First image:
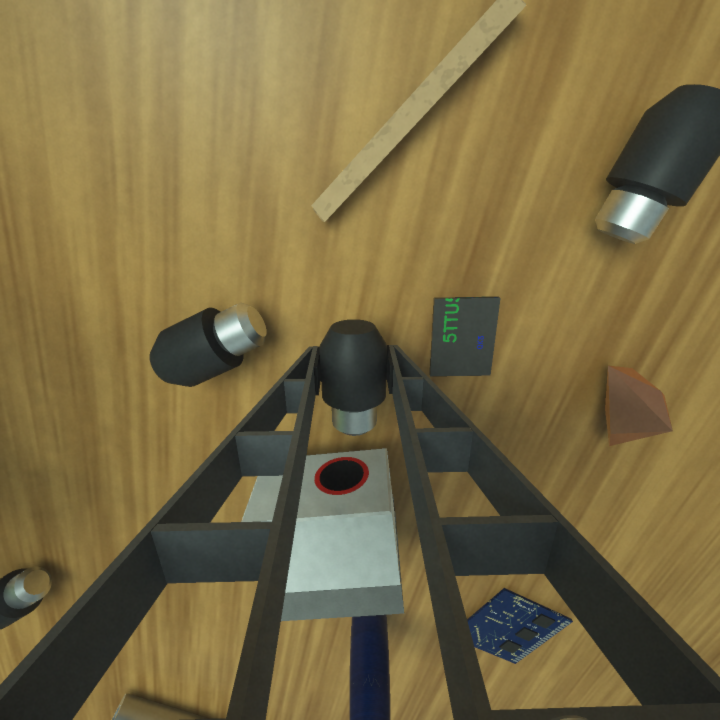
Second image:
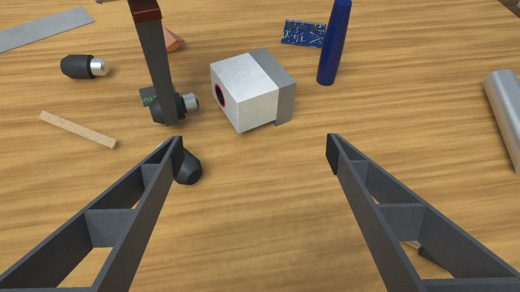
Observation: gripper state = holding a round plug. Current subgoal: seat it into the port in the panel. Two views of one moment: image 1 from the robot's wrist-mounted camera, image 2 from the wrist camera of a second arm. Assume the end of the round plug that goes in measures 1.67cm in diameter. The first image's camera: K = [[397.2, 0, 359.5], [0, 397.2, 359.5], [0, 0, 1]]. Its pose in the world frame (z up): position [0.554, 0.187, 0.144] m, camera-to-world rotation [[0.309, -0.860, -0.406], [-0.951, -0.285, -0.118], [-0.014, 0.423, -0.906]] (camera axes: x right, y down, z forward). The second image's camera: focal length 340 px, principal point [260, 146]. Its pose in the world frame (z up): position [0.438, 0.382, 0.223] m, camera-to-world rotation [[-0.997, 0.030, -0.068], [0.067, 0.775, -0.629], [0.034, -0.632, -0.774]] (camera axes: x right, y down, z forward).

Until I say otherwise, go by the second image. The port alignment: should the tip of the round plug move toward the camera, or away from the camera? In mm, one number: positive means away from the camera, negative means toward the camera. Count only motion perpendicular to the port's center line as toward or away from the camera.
-8.8
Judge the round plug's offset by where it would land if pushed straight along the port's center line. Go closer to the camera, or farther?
Closer.
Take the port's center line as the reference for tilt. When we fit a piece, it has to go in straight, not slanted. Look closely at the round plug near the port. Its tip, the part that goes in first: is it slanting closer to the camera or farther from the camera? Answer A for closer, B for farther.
A
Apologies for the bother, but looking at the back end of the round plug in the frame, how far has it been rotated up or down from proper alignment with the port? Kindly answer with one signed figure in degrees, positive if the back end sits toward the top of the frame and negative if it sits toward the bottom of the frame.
+4°
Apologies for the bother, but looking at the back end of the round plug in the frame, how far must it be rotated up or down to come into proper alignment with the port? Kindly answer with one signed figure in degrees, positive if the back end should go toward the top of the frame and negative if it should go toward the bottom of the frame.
-4°
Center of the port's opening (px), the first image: [341, 474]
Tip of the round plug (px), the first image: [354, 426]
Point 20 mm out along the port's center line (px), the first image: [333, 432]
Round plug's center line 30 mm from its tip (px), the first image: [353, 353]
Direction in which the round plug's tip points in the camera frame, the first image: [0.01, 0.91, 0.42]
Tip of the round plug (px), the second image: [197, 101]
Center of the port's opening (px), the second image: [219, 95]
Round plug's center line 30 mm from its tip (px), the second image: [162, 110]
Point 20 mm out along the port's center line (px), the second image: [198, 102]
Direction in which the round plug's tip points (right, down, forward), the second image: [0.93, -0.28, 0.26]
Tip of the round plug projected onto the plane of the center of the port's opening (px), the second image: [216, 95]
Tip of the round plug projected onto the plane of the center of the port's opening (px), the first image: [360, 464]
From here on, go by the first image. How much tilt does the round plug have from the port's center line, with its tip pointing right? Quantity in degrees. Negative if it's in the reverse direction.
-7
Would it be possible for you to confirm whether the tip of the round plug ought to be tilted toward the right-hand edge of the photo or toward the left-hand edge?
It ought to be tilted toward the right-hand edge.
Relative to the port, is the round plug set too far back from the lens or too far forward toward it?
Too far back from the lens, 4.0 mm.
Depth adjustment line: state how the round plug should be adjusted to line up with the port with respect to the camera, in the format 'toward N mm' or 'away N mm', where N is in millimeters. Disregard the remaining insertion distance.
toward 4.0 mm
